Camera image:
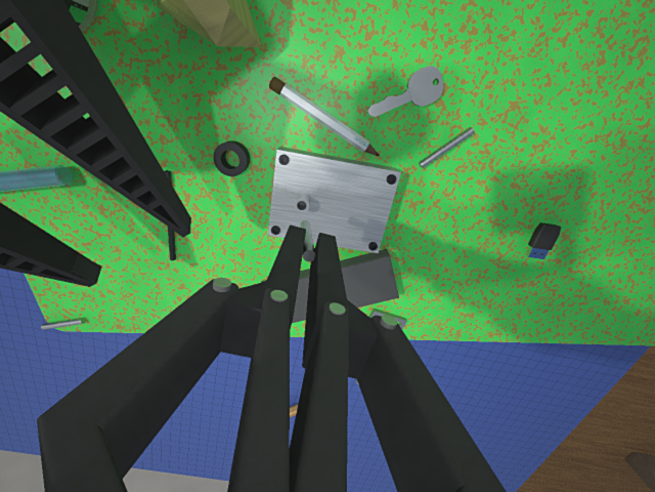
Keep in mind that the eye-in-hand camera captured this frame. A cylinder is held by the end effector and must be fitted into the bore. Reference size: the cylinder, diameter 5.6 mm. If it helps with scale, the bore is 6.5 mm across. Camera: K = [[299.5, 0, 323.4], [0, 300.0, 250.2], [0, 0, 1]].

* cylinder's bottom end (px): [305, 225]
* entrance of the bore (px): [301, 205]
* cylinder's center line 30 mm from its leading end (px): [308, 247]
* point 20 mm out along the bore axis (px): [299, 215]
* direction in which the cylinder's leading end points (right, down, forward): [-0.10, -0.42, 0.90]
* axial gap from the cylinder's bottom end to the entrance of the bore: 37.2 mm
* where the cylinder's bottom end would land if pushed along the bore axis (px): [308, 205]
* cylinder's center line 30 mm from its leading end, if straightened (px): [301, 248]

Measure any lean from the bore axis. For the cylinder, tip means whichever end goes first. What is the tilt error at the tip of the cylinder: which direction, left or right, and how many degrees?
Left, 5°

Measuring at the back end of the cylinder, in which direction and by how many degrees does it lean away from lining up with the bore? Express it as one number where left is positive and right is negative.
-5°

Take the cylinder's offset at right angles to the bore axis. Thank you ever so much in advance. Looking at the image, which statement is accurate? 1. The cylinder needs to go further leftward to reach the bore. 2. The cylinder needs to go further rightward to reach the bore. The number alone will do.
1

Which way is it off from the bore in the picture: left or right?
Right

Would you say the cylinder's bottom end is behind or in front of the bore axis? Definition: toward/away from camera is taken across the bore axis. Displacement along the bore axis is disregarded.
in front

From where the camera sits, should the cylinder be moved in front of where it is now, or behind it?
behind

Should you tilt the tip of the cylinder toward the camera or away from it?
toward
